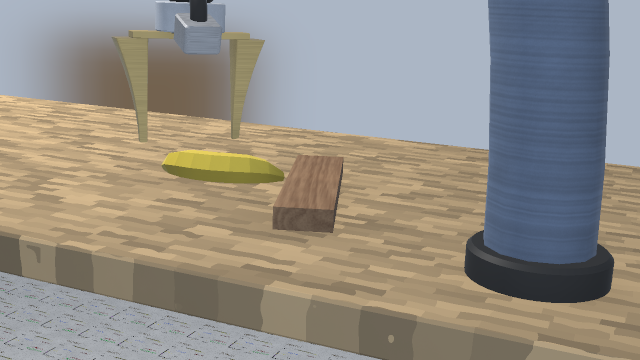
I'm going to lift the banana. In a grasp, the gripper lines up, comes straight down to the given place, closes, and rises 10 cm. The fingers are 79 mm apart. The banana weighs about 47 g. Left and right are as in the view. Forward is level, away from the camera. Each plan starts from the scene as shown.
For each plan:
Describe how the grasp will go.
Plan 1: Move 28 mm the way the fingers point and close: It's held firmly, and lifts cleanly.
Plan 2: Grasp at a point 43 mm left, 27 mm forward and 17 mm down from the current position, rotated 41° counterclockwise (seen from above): The fingers miss it, and close on air.
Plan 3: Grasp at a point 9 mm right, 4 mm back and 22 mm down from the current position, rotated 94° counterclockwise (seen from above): It slips out of the fingers as they lift.
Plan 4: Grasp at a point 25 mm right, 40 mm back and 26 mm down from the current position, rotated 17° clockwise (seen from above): The fingers miss it, and close on air.
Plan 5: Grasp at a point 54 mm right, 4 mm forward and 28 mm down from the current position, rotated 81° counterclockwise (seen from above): It's held firmly, and lifts cleanly.
